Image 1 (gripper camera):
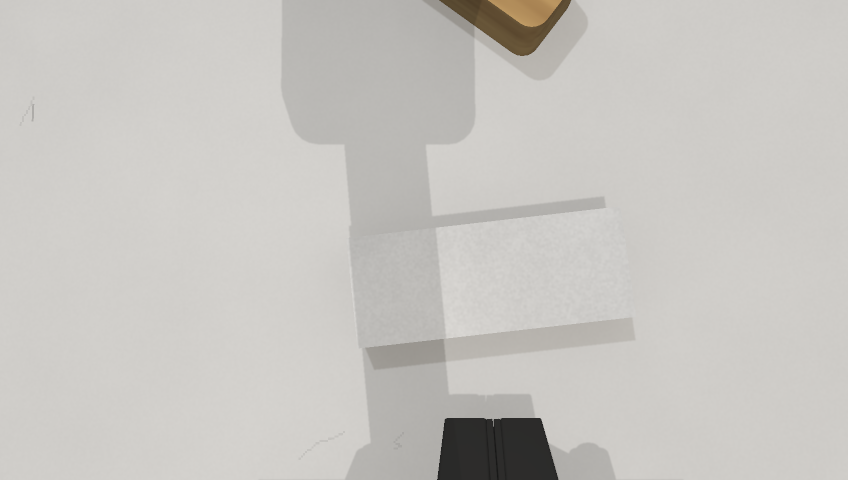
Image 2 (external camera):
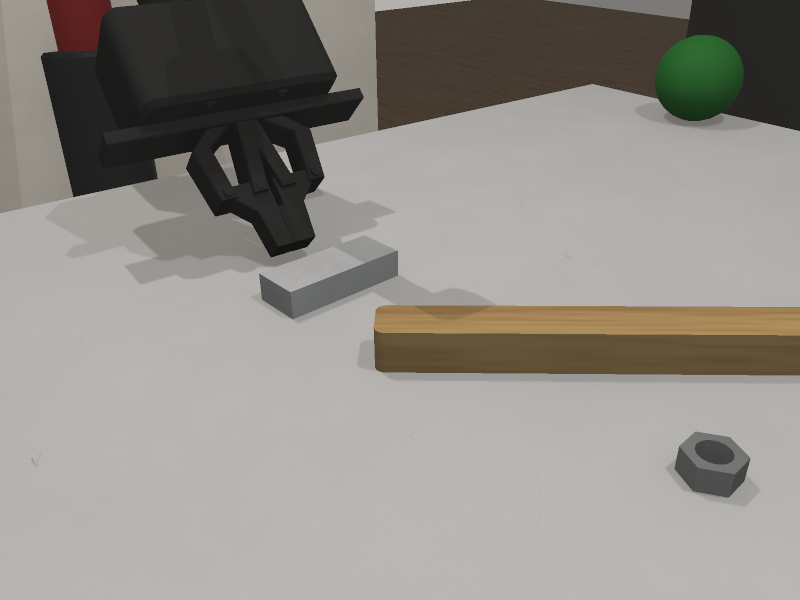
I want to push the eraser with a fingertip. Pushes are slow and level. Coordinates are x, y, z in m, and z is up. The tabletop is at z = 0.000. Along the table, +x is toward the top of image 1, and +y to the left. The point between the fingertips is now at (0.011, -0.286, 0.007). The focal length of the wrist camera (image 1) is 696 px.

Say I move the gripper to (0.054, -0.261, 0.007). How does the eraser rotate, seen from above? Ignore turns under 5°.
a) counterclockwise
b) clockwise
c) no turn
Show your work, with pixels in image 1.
The push goes from (491, 437) to (368, 223).
In image 1, it goes mostly up.
The center of mass is at (487, 278).
The push's line passes left of the center of mass.
Pushing up, left of the center of mass, turns it clockwise.
Answer: b
